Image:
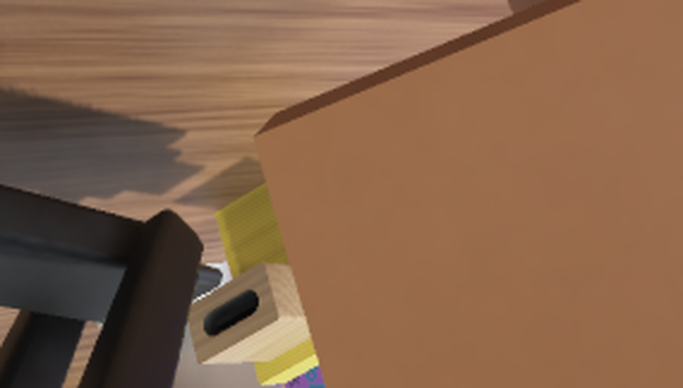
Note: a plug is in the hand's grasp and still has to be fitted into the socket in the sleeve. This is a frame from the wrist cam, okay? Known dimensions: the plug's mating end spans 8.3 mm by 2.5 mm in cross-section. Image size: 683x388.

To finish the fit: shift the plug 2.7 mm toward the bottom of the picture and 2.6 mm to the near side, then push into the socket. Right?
Not yet. Tilt the plug's tail end 6° toward the bottom of the picture and 3° to the near side, pivoting on its tip. Then make that move, and guide it straight in.
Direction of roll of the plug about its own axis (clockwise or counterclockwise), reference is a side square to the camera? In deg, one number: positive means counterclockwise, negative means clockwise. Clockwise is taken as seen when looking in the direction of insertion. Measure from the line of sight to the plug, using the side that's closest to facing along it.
31
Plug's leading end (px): (197, 288)
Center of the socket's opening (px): (230, 313)
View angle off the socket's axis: 38°
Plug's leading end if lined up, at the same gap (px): (212, 312)
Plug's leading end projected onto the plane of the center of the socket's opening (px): (216, 289)
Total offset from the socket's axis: 3.7 mm
